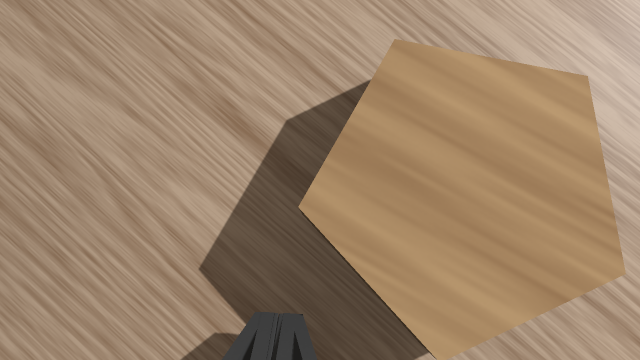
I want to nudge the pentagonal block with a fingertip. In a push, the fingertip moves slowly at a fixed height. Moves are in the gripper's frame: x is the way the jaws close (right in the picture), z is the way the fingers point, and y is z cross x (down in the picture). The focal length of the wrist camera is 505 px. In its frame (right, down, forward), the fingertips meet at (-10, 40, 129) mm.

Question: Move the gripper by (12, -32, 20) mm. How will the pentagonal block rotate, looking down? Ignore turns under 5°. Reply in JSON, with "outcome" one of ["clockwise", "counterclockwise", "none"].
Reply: {"outcome": "clockwise"}
